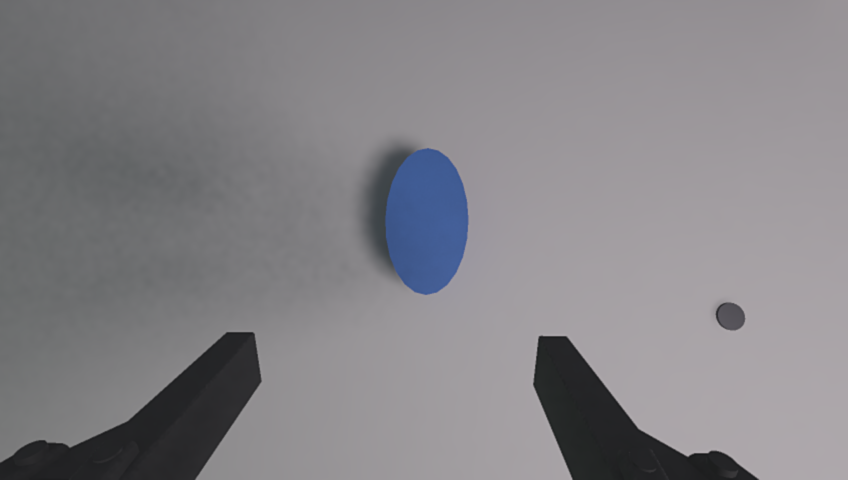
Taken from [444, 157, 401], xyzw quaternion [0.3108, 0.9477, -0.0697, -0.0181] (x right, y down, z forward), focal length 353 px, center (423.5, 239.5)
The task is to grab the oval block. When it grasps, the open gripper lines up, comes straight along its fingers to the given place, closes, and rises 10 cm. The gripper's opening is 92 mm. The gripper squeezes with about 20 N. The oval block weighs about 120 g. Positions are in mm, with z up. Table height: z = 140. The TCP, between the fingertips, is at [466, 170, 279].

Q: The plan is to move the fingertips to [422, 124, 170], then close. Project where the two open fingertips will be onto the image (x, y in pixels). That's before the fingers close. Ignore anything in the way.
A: [355, 229] and [494, 230]

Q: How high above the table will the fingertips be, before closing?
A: 30 mm

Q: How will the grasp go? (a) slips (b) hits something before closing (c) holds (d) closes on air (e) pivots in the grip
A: c
